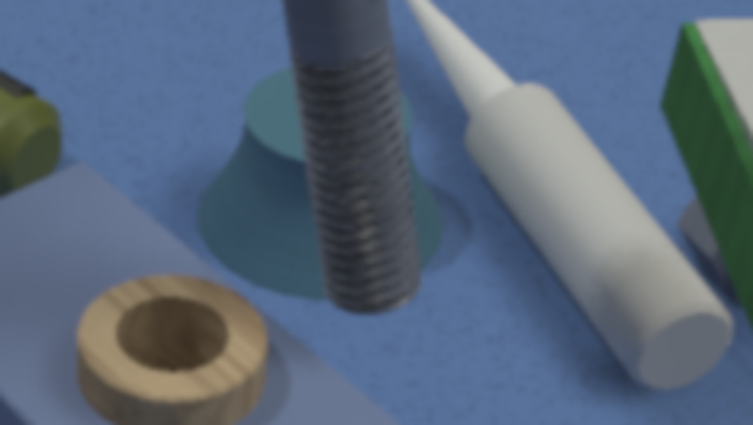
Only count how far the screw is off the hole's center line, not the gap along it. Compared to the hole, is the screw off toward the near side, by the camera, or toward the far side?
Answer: Toward the far side, 9.3 mm.
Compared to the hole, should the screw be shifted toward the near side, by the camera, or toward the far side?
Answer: Toward the near side, 9.3 mm.
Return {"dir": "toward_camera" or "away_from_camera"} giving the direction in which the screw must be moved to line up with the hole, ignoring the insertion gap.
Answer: {"dir": "toward_camera"}
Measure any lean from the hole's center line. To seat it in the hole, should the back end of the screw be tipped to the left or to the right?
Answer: right
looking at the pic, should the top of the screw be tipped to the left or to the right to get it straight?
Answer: right
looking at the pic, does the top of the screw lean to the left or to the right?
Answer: left
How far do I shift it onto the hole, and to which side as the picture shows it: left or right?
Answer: 23.4 mm to the left
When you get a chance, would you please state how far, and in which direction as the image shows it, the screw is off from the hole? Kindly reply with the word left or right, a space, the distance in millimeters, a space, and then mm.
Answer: right 23.4 mm
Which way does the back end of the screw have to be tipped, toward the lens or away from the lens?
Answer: Toward the lens
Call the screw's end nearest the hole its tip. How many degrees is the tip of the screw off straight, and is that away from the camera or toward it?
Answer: 4°, toward the camera
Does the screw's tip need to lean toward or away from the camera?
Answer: It needs to lean away from the camera.
